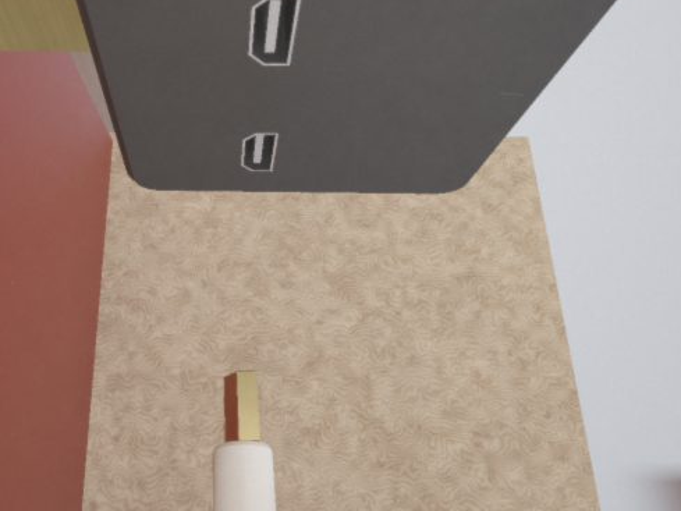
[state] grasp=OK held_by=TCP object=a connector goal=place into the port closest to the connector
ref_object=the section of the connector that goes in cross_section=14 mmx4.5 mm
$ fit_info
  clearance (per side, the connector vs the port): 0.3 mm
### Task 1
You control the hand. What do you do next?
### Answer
Tilt the connector's back end 2.1 degrees left and 10.7 degrees away from the camera, pivoting on its tip. Shift the connector 3.7 mm right and 1.5 mm away from the camera. Then slide it straight in.
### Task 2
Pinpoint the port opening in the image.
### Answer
x=258, y=153
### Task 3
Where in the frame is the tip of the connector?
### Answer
x=238, y=386
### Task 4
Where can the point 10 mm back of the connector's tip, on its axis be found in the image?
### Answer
x=241, y=464
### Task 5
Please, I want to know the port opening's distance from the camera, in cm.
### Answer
11.6 cm
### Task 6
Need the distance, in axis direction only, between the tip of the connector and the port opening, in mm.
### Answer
38.7
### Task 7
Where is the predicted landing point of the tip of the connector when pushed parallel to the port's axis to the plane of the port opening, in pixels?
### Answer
x=237, y=149
